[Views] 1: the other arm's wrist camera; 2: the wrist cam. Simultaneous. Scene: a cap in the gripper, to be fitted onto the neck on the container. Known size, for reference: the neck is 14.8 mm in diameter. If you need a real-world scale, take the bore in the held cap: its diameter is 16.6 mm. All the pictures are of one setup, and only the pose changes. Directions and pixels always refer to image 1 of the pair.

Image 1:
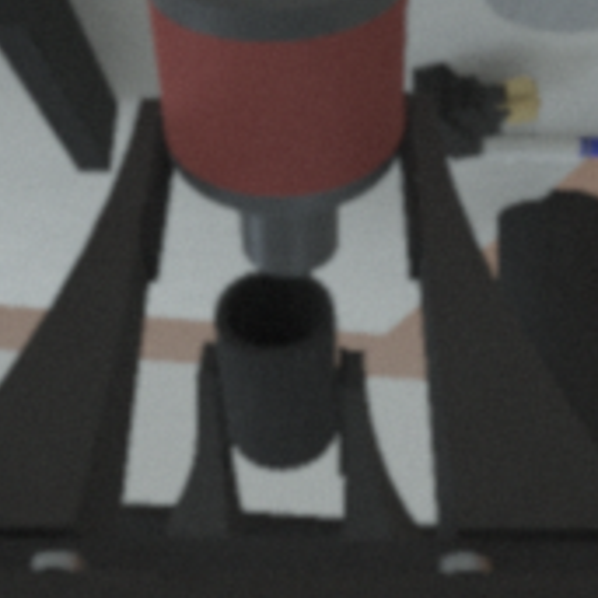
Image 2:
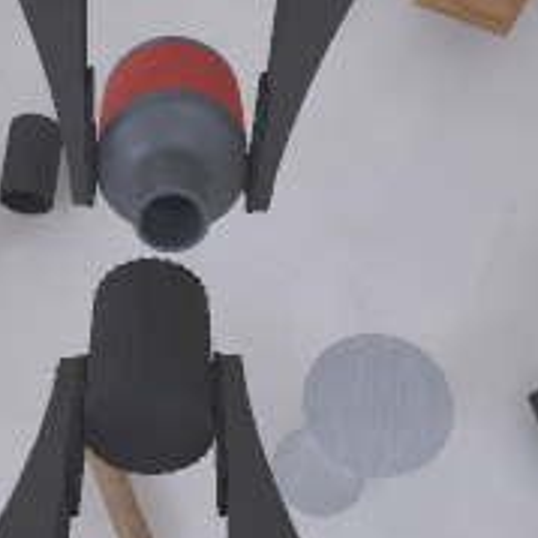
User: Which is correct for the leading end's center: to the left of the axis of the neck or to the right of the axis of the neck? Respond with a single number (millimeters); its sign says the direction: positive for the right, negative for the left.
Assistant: -3.1
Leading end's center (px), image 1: (274, 310)
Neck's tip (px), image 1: (290, 242)
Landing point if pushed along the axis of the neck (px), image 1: (268, 222)
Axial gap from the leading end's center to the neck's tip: 19.6 mm

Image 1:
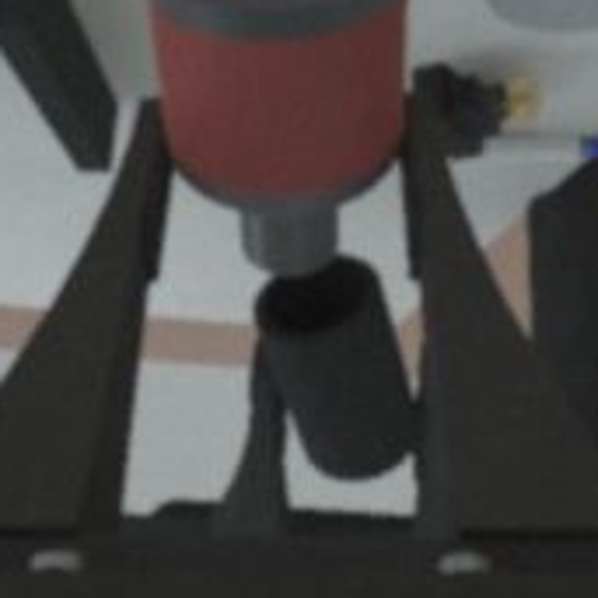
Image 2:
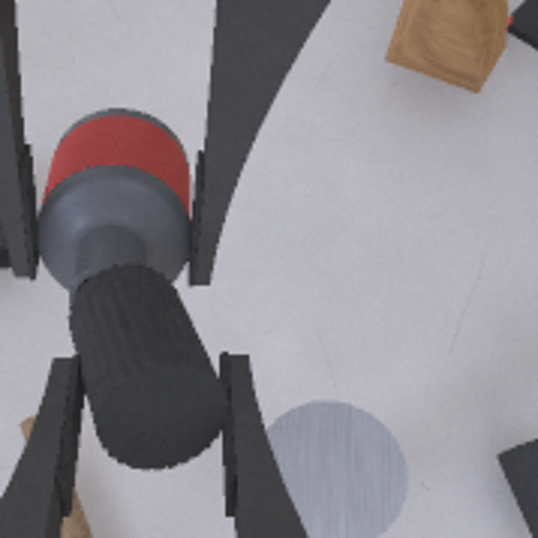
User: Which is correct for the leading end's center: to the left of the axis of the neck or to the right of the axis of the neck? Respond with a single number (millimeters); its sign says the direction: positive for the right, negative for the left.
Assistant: 3.6
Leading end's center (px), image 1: (315, 295)
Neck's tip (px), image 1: (290, 242)
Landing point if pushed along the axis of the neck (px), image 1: (314, 256)
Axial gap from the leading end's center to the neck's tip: 8.3 mm
